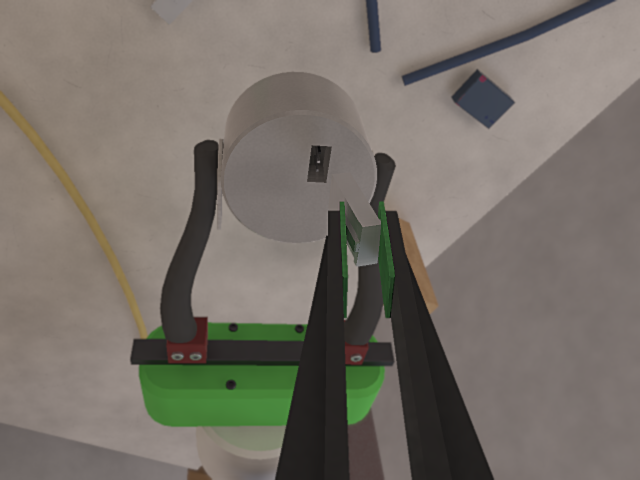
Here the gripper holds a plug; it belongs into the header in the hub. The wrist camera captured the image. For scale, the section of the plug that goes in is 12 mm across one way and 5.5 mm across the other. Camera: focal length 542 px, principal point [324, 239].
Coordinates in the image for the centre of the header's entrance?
[319, 164]
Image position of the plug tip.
[338, 189]
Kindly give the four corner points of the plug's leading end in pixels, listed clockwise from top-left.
[331, 173], [349, 171], [345, 205], [327, 207]
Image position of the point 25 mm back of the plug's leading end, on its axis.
[369, 245]
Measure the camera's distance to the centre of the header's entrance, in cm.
16.2 cm
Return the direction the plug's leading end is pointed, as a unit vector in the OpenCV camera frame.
[-0.30, -0.63, 0.71]
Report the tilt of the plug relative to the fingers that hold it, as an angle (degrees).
18°
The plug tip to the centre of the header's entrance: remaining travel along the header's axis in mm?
7.6 mm
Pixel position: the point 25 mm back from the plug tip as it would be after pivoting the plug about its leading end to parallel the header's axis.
[350, 243]
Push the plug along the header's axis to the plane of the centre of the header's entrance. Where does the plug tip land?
[335, 176]
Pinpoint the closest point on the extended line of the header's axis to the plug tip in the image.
[321, 178]
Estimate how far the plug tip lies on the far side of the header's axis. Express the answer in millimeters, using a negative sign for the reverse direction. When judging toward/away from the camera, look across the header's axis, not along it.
5.1
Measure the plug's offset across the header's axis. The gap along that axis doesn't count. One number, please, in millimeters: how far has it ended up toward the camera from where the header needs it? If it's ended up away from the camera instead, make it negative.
-5.1 mm
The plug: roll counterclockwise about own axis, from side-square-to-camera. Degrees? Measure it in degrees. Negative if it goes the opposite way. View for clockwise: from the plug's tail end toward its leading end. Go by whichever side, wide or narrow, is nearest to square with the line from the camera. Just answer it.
-29
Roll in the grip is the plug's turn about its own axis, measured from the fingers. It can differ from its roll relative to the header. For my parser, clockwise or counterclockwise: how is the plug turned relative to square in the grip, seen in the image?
clockwise
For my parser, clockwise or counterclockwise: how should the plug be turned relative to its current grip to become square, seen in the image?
counterclockwise
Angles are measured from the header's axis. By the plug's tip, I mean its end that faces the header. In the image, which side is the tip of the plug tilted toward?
Left
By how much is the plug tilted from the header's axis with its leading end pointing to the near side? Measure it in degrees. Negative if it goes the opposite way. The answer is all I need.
5
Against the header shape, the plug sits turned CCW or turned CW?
CCW
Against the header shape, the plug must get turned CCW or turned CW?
CW
